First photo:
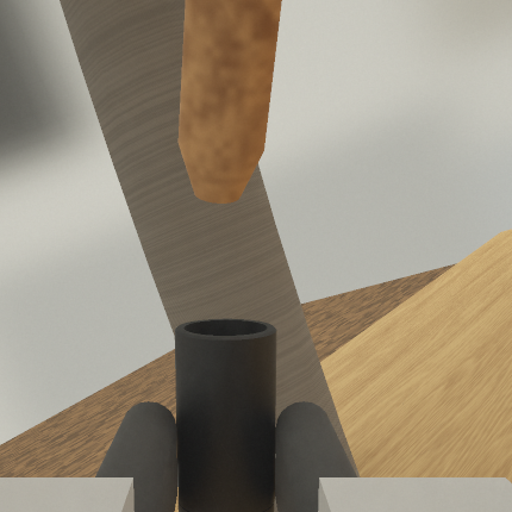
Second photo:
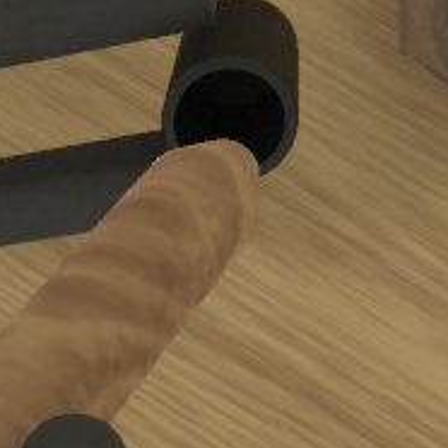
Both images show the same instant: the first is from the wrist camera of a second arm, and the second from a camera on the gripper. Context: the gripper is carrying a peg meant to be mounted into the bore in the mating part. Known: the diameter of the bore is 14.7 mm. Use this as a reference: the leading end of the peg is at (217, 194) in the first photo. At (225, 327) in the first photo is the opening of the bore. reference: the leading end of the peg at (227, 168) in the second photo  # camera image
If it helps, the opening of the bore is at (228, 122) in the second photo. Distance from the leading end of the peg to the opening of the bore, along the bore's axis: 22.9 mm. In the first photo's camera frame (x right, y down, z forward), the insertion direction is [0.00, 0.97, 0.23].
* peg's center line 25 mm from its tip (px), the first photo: (230, 37)
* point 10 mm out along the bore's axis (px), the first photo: (225, 270)
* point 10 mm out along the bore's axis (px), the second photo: (225, 146)
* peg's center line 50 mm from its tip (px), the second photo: (35, 400)
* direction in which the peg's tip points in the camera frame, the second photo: [0.54, -0.53, 0.66]
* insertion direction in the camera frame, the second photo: [0.25, -0.43, 0.87]
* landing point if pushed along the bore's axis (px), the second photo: (234, 111)
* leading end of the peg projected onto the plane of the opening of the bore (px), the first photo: (218, 326)
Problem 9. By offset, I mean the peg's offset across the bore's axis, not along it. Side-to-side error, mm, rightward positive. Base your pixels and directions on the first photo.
-1.3 mm
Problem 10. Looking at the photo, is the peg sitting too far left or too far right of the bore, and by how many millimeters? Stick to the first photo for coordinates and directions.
Too far left, 1.3 mm
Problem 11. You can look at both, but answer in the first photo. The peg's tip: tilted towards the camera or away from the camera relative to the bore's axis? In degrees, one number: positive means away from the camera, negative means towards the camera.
21
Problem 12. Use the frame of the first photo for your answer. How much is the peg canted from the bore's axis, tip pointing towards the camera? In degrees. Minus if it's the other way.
-21
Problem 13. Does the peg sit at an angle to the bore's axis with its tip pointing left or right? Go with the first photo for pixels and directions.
left
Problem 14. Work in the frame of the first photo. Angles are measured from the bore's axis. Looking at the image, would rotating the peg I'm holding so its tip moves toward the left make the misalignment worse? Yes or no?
Yes
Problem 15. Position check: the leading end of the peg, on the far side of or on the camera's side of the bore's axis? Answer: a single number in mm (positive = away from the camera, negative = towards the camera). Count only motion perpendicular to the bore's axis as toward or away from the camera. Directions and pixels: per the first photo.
1.0
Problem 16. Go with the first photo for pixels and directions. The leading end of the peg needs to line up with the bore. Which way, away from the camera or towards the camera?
towards
